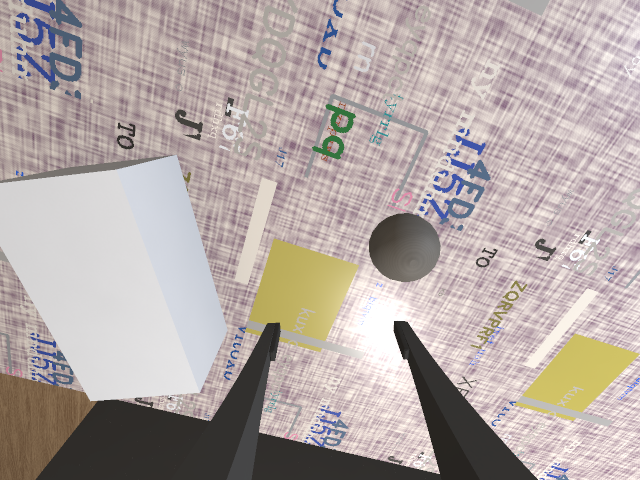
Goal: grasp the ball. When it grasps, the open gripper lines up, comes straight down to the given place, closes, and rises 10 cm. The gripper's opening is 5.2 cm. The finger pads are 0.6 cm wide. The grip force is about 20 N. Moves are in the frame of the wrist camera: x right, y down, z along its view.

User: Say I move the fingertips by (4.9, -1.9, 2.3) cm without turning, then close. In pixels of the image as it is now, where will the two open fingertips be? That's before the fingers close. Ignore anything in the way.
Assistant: (376, 278) and (473, 277)

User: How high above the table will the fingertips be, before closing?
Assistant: 3.4 cm

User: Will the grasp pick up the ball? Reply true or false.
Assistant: false

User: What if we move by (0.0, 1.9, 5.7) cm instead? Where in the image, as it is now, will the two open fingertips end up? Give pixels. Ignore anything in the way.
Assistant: (292, 330) and (371, 329)

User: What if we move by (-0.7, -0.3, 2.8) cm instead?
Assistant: (274, 306) and (367, 305)
